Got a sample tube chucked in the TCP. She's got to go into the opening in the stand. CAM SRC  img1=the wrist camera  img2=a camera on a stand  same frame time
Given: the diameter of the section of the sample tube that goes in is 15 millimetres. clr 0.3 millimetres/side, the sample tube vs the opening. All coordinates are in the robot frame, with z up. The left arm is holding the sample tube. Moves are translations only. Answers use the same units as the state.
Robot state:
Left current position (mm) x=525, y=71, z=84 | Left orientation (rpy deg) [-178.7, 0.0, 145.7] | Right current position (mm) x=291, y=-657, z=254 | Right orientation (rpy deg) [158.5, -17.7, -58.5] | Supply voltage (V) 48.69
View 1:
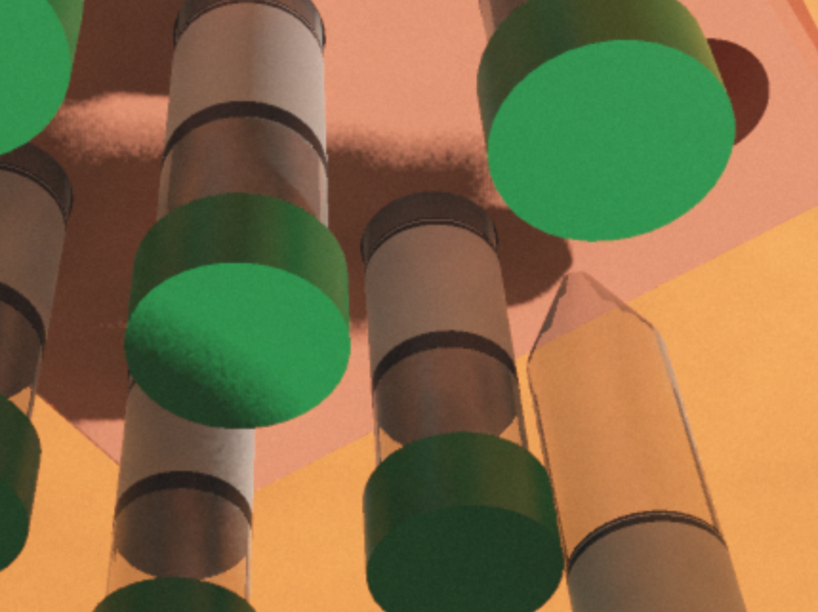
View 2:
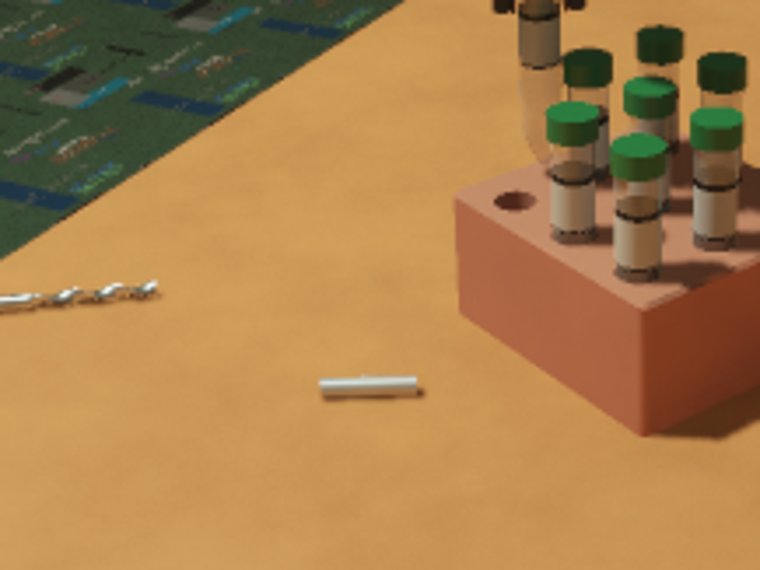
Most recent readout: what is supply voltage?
48.69 V
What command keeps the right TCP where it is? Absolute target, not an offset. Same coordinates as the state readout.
x=291, y=-657, z=254
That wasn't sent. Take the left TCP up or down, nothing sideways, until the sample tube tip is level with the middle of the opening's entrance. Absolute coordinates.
x=525, y=71, z=80
